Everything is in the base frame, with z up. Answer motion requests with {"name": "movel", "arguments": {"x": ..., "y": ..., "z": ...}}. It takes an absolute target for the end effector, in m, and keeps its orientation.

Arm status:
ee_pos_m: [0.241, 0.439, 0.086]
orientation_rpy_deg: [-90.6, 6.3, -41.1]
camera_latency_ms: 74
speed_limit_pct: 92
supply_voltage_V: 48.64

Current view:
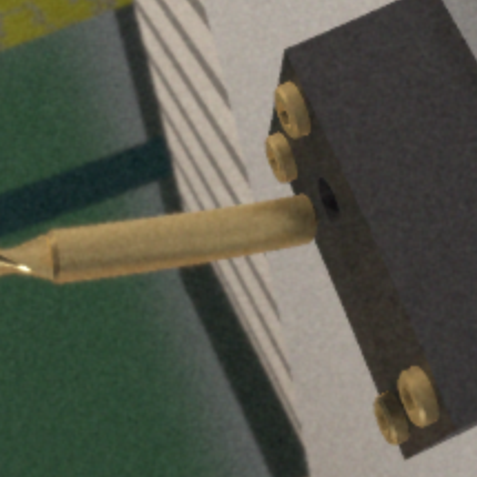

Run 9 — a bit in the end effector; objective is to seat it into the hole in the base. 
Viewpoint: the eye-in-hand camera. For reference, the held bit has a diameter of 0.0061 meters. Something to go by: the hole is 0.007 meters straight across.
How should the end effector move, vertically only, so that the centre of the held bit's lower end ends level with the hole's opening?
{"name": "movel", "arguments": {"x": 0.241, "y": 0.439, "z": 0.083}}
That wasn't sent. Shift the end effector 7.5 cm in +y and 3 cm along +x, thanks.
{"name": "movel", "arguments": {"x": 0.271, "y": 0.514, "z": 0.086}}
